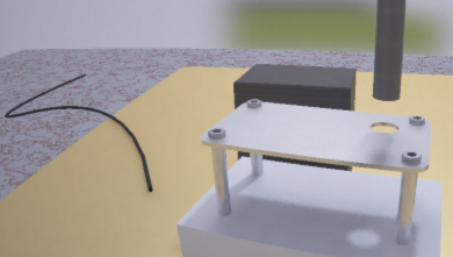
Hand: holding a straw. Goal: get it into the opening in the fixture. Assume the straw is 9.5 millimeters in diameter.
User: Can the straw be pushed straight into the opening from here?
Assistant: Yes. It's lined up and straight, so guide it straight in.

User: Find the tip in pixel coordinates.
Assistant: (386, 96)

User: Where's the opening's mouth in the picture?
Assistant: (384, 127)

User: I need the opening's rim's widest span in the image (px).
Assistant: 29 px

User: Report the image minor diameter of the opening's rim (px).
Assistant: 11 px

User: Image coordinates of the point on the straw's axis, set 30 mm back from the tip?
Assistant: (391, 9)

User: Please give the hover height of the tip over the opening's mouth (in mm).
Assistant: 11 mm

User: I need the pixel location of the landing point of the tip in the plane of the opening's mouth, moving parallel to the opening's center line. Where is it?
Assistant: (384, 127)
